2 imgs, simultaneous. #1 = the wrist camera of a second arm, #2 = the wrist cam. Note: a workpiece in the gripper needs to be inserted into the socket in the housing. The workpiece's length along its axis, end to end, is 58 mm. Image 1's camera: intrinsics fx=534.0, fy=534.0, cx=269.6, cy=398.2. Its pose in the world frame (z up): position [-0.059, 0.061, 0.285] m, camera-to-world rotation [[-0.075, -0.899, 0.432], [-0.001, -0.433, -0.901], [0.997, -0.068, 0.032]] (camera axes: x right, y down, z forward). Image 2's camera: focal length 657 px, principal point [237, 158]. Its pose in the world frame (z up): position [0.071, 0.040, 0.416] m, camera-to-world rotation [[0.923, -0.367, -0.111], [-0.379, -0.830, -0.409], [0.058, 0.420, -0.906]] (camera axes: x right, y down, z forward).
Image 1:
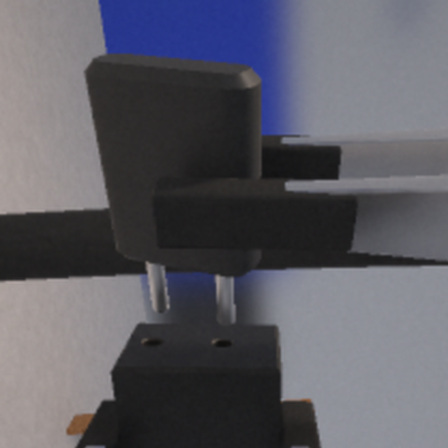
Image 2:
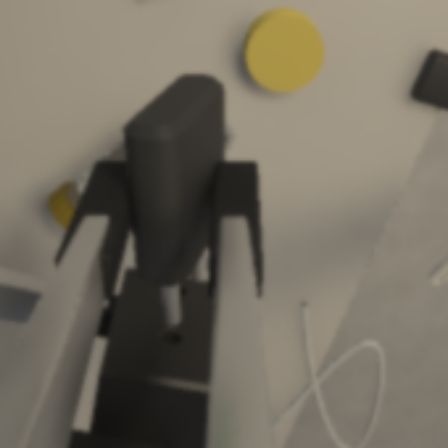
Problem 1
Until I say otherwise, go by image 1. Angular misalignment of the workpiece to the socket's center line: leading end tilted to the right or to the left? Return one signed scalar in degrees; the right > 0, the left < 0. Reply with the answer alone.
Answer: 2

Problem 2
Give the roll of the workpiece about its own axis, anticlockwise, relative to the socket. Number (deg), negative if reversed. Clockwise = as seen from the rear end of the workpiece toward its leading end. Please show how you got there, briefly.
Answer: Across its leading end, its midline runs from [154, 307] to [233, 323]
Matched to the socket, that would run from [150, 315] to [236, 316]
So it's rolled about 18° clockwise
=> -18

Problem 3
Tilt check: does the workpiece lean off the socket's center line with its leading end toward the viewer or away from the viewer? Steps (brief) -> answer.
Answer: If it were straight, the workpiece would be seen about 69° from end-on
It's seen about 57° from end-on
Its rear end leans 69 - 57 = 12° toward the viewer, so its leading end points away from the viewer
=> Away

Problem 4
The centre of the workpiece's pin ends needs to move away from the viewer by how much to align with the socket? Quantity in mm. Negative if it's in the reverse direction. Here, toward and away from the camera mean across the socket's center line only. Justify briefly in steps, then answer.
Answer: Image 1: leading end at [193, 315], socket at [187, 342]
Image 2: leading end at [186, 298], socket at [174, 311]
Let g be the gap along the axis, d the offset away from image 1's camera, and s the offset to the right in image 1
s ≈ 2.0 mm
In image 1 it looks 7.0 mm out along the axis: 0.92 g + 0.4 d = 7.0
In image 2 it looks 2.3 mm across the axis (right is positive): 0.98 d + 0.2 s = 2.3
Solving: g = 6.8 mm, d = 1.9 mm
=> -1.9

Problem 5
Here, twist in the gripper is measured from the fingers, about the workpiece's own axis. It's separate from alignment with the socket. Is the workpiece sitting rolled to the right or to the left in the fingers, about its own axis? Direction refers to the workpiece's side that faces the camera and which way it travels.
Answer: Left
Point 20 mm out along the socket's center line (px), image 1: [182, 269]
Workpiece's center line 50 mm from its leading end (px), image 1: [175, 110]
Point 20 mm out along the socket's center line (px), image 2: [187, 254]
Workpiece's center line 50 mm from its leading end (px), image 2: [178, 130]
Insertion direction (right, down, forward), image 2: [-0.22, 0.86, 0.45]
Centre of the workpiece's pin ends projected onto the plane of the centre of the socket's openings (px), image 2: [181, 317]
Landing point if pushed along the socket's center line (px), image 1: [194, 339]

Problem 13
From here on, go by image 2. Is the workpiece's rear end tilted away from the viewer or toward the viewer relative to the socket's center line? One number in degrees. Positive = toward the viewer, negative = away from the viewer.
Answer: 1

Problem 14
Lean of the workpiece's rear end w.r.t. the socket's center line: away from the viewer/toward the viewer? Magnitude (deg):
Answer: Toward, 1°
